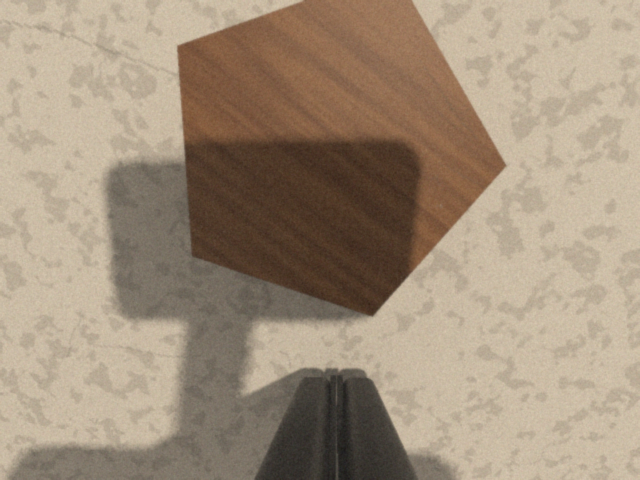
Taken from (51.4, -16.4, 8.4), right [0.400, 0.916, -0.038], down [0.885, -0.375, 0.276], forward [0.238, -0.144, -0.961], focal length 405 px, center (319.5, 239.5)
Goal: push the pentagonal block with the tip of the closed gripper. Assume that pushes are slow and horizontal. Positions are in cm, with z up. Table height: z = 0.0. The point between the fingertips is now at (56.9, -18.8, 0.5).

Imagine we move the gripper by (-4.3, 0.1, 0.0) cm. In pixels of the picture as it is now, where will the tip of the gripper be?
(259, 227)

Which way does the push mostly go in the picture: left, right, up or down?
up

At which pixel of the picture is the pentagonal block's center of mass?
(327, 157)

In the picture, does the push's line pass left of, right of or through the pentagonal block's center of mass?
Left of it

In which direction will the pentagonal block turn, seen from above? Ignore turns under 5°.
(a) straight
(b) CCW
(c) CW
c
